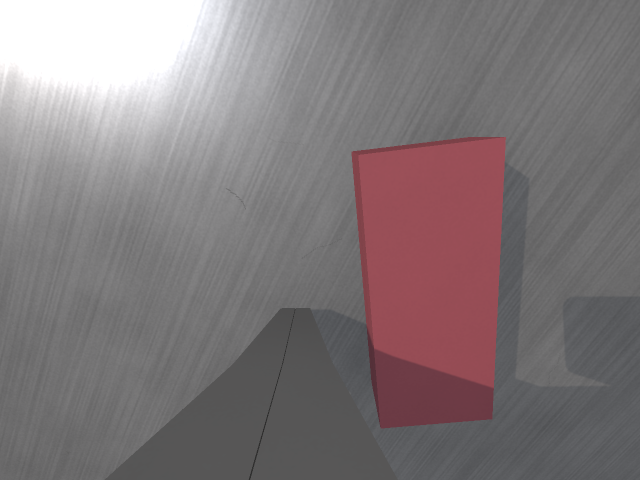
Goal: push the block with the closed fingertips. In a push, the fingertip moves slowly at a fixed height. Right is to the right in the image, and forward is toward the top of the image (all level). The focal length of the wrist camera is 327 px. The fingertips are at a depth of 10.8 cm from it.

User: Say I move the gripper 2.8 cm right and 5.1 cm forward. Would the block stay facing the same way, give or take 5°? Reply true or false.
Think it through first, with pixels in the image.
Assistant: The push goes from (296, 327) to (393, 169).
In the image, it goes mostly up.
The center of mass is at (423, 287). Projected to the push's height, it's at (419, 282).
The push's line passes left of the center of mass.
Pushing up, left of the center of mass, turns it clockwise.
Answer: false

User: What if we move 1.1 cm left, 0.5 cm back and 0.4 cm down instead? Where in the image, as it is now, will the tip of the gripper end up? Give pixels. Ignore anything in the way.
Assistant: (266, 334)
